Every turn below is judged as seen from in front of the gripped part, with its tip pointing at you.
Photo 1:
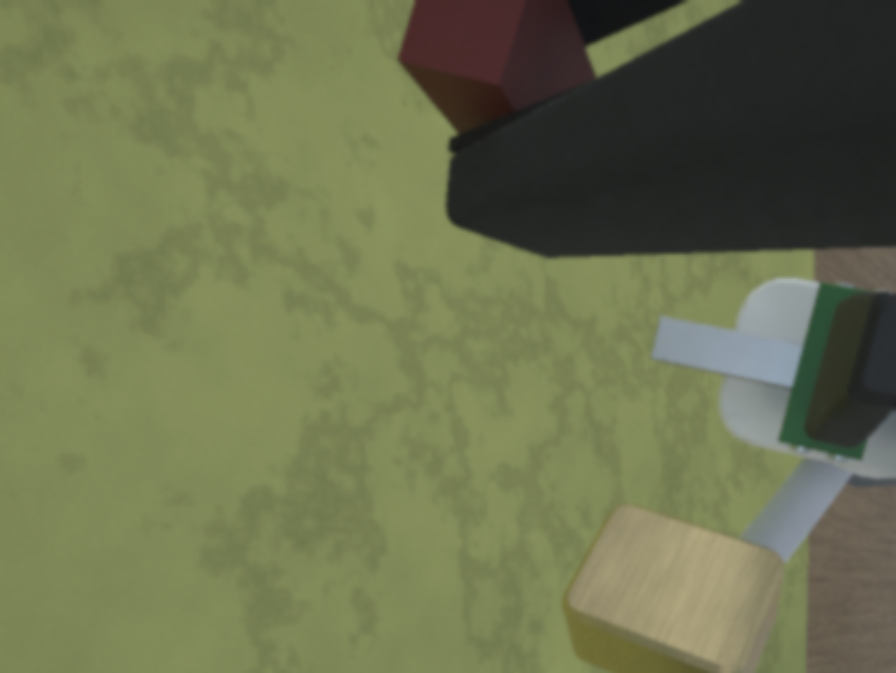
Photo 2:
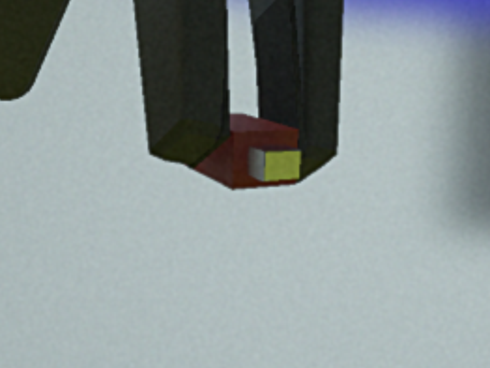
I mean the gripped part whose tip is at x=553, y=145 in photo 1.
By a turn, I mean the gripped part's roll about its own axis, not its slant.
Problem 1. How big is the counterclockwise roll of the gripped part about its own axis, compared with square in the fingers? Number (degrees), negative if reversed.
+13

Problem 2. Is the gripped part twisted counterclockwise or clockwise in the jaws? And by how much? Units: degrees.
Counterclockwise, 13°

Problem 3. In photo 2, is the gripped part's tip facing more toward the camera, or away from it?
Toward
